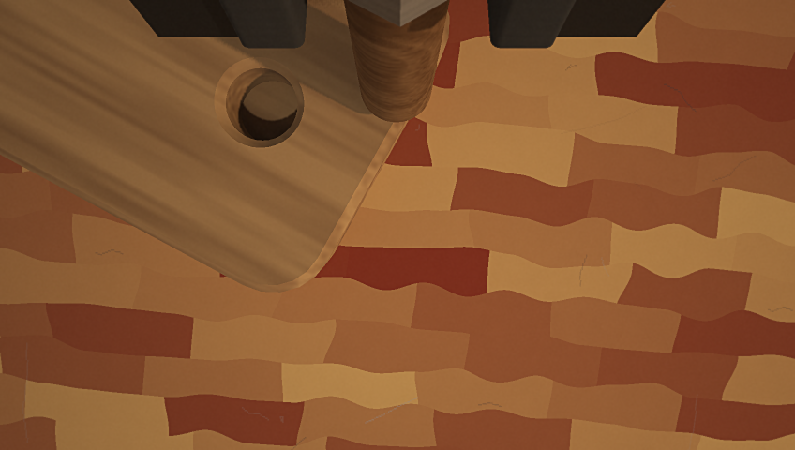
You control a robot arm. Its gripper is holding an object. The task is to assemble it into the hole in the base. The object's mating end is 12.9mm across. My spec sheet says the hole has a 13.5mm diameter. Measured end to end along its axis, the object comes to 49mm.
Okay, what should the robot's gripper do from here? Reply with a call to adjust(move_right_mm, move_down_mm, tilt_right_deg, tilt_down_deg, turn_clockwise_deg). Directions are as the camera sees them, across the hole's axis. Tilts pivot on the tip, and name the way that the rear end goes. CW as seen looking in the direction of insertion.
adjust(-25.4, 2.1, 1, 11, 0)

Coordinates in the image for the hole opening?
(259, 102)

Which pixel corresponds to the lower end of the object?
(396, 90)

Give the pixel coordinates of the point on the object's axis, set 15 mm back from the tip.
(396, 47)

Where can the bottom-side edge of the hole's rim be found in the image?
(260, 139)

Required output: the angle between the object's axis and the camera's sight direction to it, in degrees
24

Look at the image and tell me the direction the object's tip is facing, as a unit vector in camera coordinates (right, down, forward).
[-0.01, 0.12, 0.99]

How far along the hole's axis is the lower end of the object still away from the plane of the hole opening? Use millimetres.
1.2 mm

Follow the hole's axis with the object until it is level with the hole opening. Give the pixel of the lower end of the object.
(395, 92)
